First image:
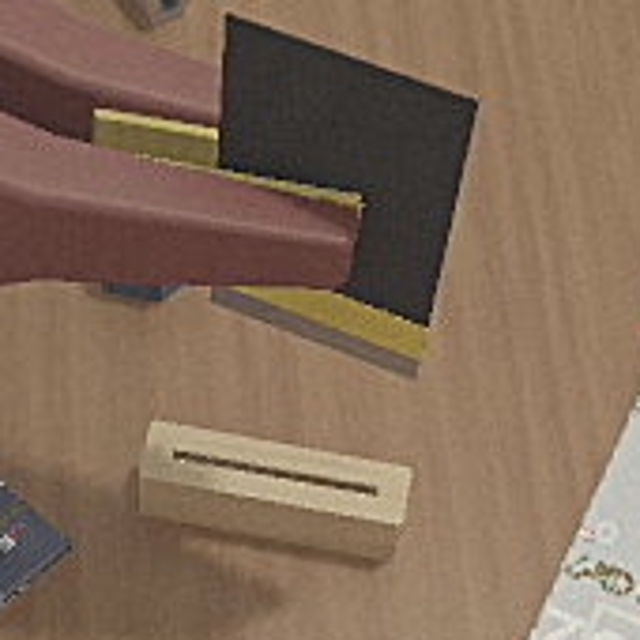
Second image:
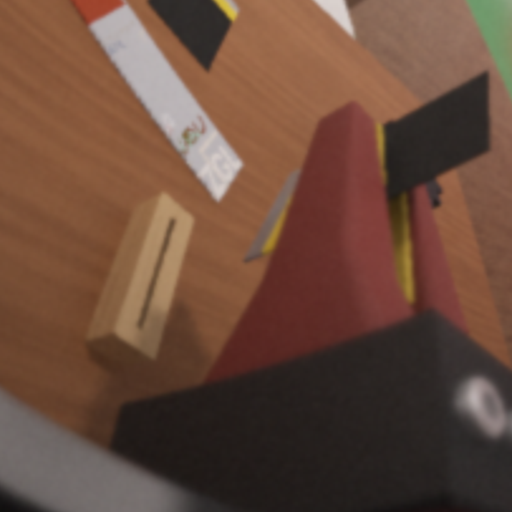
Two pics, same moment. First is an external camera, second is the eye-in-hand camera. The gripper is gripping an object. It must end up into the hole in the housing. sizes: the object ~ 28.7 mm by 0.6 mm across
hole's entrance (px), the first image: (275, 471)
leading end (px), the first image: (312, 339)
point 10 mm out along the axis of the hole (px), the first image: (281, 429)
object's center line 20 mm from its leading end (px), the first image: (327, 226)
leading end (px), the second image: (269, 214)
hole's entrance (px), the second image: (158, 270)
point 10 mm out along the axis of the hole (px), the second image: (192, 255)
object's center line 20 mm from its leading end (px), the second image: (360, 171)
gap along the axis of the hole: 29.4 mm
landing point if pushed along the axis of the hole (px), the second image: (160, 262)
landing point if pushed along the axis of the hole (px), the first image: (289, 475)
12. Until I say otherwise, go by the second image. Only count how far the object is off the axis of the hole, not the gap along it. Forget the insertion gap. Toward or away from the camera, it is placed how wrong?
Too far away from the camera
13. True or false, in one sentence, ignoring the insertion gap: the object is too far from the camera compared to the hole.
True, it is too far from the camera.
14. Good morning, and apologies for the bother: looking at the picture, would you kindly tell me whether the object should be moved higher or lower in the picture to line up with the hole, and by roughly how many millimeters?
Lower, by 1.2 mm
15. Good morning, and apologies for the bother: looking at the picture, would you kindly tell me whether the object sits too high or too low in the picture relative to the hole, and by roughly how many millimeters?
Too high, by 1.2 mm
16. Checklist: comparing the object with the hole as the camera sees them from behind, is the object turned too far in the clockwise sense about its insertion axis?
Yes
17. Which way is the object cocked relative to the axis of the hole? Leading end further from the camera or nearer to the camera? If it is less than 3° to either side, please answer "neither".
neither
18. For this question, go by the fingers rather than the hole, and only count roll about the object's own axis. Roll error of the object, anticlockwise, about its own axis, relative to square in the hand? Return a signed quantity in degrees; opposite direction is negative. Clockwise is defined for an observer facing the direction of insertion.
-15
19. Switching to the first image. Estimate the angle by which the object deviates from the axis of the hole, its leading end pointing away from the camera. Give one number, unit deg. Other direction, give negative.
0
